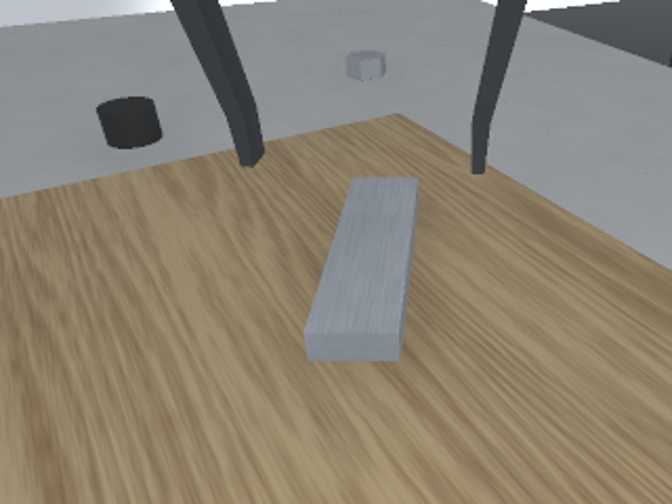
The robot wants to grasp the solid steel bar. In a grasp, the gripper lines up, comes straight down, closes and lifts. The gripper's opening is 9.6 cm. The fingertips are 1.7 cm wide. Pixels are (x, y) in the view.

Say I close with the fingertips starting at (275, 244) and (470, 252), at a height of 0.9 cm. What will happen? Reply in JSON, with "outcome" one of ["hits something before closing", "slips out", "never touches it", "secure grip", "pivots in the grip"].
{"outcome": "secure grip"}
